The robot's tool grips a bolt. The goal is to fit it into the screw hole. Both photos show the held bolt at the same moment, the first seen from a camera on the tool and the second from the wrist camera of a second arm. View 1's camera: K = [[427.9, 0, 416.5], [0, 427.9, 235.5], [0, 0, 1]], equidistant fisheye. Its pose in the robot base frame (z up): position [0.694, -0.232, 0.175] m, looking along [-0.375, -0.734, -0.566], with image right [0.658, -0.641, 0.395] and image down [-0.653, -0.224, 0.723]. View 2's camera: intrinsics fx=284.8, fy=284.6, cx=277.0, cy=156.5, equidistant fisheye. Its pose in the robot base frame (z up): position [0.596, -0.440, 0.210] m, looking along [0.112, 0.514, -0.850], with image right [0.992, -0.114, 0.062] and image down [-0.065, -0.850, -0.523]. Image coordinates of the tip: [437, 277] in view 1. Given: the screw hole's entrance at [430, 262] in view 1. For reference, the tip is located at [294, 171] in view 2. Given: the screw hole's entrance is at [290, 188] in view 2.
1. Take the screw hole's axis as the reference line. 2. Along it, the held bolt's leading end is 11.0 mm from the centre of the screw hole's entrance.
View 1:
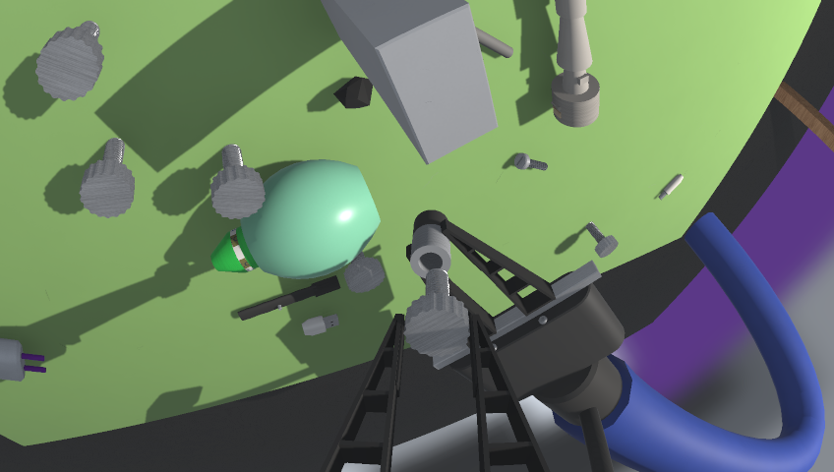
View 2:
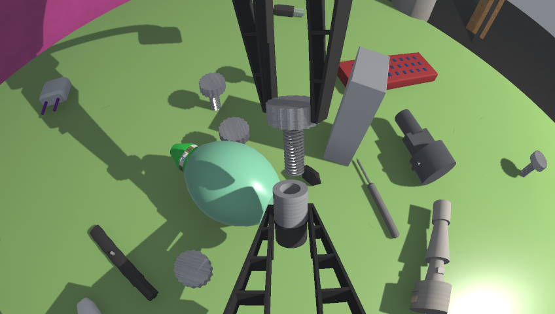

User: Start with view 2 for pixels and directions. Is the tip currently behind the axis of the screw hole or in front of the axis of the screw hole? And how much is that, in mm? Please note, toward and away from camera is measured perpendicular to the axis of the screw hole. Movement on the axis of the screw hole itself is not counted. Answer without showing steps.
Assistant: in front, 1.9 mm
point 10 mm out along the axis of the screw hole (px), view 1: [430, 275]
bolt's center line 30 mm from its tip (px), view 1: [437, 324]
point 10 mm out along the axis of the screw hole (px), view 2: [289, 171]
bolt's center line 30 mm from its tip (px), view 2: [293, 113]
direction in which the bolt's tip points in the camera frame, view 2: [0.05, 0.90, 0.44]
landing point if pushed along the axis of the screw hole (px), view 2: [294, 190]
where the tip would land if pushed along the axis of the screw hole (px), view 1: [437, 262]
